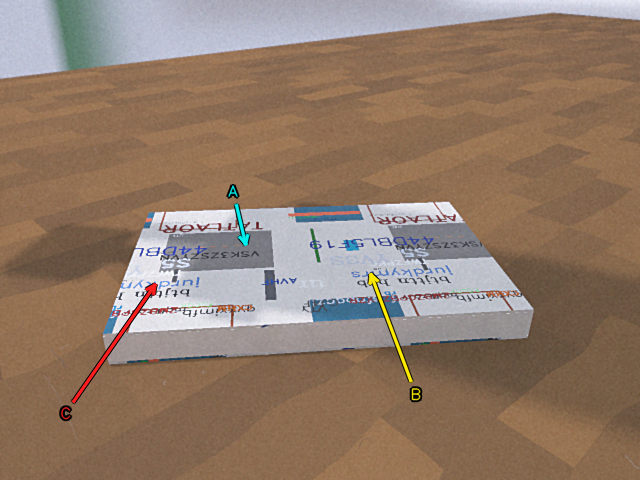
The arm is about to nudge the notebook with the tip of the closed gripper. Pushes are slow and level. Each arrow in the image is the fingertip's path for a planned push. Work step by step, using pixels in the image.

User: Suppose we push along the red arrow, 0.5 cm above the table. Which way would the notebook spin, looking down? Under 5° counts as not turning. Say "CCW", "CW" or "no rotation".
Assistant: Center of mass: (312, 266)
Path: (73, 401) to (154, 285)
Looking along the push, its line passes 5.7 cm left of the center of mass.
Pushing on the left turns it clockwise.
Answer: CW
